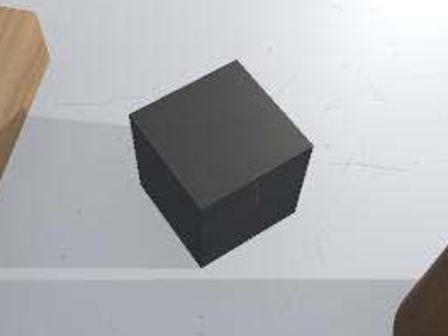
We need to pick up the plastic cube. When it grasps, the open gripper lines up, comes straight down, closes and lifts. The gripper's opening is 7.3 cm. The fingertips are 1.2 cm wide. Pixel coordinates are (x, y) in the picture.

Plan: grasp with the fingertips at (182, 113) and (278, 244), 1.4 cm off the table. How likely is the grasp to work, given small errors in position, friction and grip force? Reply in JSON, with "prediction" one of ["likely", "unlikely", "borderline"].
{"prediction": "likely"}
